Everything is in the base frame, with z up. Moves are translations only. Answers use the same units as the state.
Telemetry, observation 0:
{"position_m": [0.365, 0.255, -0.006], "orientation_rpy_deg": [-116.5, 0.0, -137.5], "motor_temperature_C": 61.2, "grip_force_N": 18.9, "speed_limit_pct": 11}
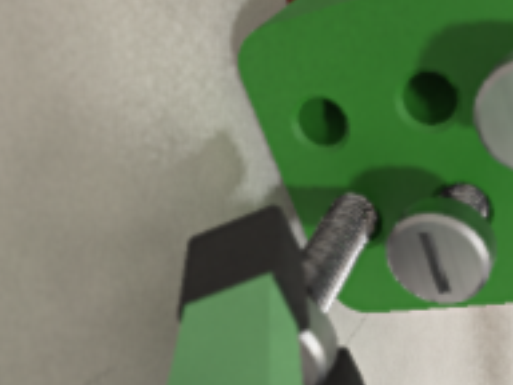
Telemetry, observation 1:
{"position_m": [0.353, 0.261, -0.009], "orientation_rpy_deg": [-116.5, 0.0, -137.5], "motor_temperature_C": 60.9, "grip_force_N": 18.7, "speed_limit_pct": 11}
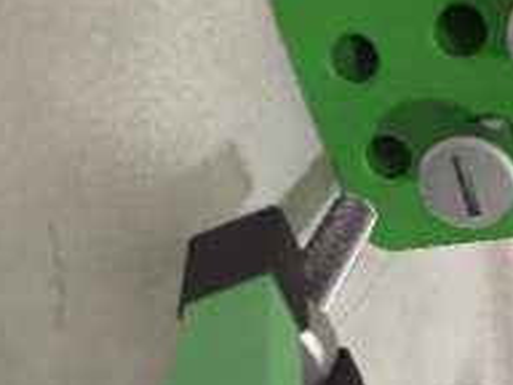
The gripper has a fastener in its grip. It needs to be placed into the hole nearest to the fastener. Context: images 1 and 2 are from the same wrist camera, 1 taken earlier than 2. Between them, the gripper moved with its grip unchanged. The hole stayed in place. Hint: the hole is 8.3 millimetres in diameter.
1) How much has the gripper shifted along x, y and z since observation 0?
[-0.012, 0.006, -0.003]
